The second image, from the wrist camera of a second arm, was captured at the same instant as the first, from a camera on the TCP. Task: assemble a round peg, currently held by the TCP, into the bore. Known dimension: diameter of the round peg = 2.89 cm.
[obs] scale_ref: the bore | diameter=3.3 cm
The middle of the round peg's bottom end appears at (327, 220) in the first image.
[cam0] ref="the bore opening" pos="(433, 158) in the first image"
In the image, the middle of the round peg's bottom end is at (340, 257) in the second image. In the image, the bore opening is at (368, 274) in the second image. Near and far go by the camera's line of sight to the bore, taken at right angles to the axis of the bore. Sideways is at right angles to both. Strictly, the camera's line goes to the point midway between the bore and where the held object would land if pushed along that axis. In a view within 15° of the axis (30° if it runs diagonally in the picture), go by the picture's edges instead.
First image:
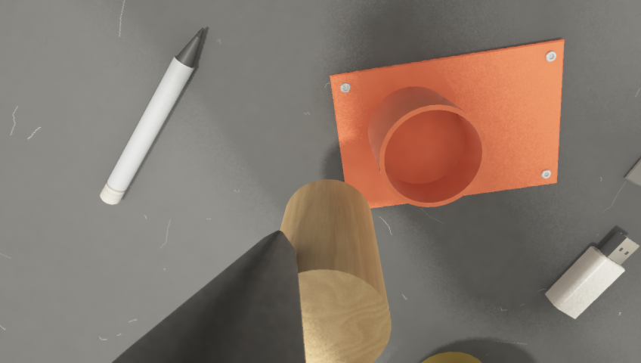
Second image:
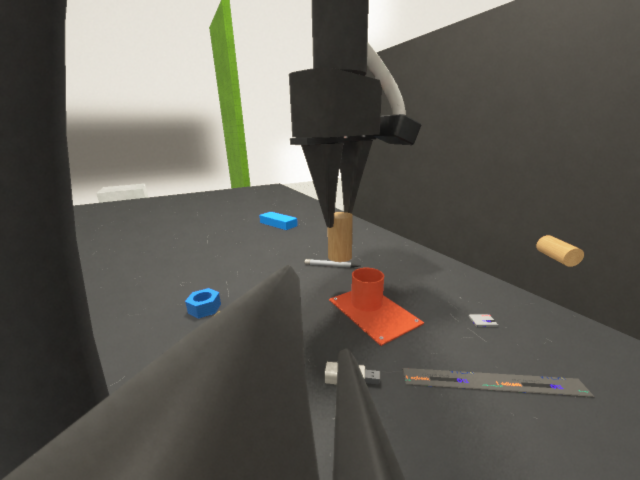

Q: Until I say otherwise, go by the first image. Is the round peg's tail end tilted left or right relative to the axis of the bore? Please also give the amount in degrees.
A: left, 1 degree
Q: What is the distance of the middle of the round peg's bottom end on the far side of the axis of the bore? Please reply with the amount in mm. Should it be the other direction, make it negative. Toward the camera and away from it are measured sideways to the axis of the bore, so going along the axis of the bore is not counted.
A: 4.7
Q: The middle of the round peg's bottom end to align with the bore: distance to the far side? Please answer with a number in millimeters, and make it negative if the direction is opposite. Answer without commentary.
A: -4.7
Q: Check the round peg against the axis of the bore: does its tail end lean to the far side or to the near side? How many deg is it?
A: near side, 1 degree
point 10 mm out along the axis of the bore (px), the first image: (440, 168)
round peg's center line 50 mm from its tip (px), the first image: (324, 319)
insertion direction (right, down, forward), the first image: [0.00, -0.37, 0.93]
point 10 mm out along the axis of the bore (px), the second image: (368, 267)
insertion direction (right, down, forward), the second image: [0.02, 0.93, 0.37]
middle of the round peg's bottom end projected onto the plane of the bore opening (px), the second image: (339, 265)
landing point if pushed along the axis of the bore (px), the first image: (327, 206)
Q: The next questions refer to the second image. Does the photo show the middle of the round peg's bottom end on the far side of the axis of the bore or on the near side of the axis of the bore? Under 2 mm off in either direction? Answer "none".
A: far side
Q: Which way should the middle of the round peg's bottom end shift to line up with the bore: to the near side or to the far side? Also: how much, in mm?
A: near side, 22.1 mm
